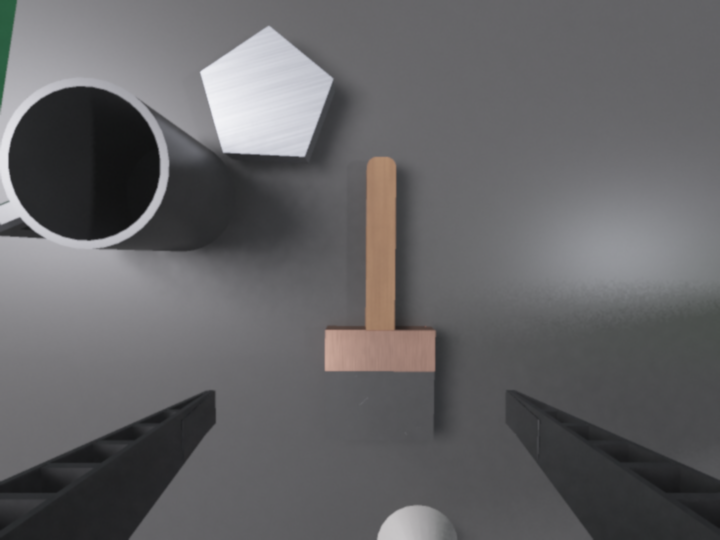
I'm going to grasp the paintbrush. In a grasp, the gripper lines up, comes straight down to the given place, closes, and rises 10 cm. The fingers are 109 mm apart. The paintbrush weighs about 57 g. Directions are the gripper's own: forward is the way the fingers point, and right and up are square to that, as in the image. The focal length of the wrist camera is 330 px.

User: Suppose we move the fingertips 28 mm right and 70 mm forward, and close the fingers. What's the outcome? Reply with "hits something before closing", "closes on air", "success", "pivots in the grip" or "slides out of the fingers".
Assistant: closes on air
